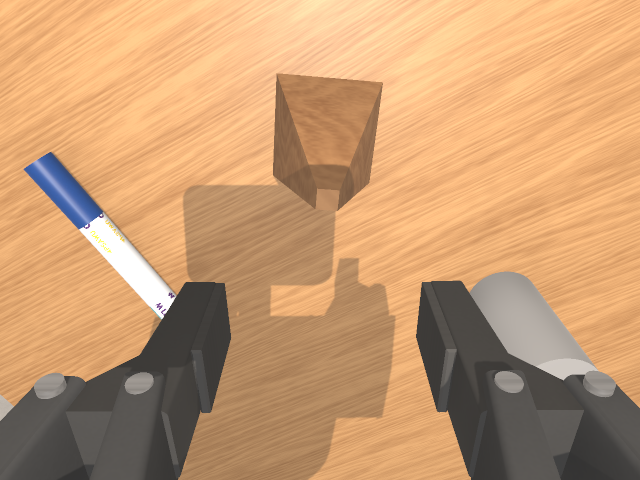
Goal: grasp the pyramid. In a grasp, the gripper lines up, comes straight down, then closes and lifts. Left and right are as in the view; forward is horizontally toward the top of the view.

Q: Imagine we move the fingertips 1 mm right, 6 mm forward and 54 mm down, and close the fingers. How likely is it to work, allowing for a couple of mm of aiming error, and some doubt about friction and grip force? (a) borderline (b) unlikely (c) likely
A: a
